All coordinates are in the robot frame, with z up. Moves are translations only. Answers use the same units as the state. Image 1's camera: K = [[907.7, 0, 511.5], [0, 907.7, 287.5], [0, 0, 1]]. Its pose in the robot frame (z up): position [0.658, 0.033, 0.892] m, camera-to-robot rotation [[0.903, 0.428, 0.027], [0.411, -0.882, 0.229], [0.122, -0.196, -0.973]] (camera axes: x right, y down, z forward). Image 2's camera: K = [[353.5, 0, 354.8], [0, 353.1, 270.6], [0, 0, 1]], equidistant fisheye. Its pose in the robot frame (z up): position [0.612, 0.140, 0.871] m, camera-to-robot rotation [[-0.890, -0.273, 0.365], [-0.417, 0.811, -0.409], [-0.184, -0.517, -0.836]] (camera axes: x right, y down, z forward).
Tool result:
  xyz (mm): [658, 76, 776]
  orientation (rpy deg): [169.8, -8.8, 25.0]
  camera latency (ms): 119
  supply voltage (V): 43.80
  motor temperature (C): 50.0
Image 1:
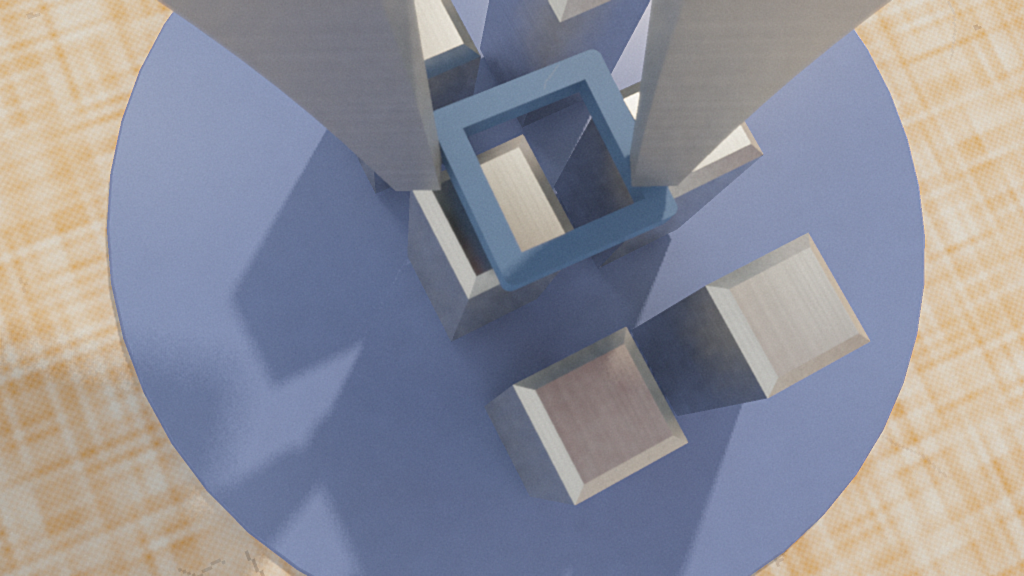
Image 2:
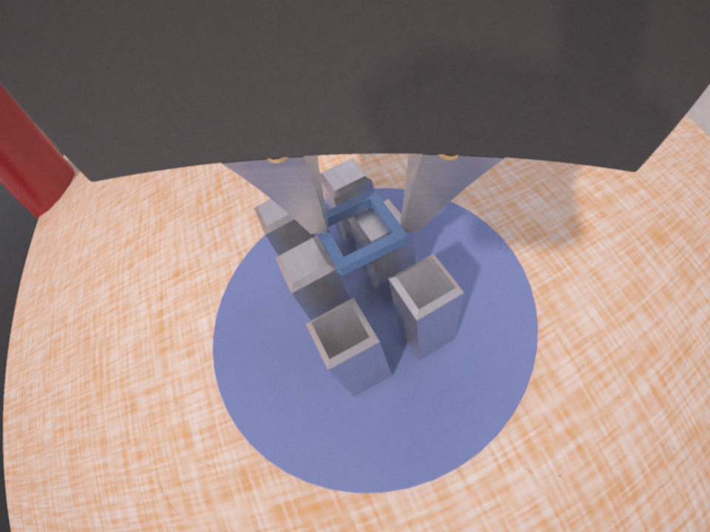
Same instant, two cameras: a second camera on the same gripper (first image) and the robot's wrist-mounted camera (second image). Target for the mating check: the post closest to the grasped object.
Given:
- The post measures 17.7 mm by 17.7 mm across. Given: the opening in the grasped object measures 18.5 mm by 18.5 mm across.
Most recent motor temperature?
50.0 C

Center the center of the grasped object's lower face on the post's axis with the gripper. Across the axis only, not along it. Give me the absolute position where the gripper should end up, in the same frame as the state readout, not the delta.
[654, 68, 776]

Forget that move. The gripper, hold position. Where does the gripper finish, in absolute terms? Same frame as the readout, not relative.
[658, 76, 776]
